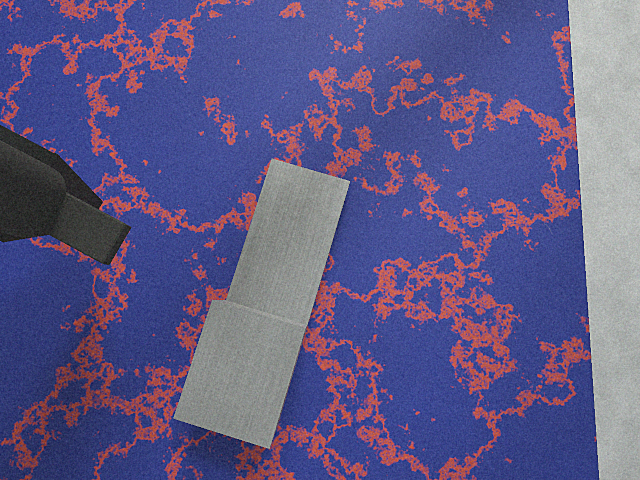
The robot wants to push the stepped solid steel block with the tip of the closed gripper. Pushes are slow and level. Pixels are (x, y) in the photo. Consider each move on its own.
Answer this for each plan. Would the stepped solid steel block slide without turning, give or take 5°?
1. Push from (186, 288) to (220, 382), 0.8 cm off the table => No.
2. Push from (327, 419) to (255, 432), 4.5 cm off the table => No.
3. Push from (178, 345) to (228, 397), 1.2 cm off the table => No.
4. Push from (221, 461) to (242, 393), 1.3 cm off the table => Yes.
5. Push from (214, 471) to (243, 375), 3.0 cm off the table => Yes.
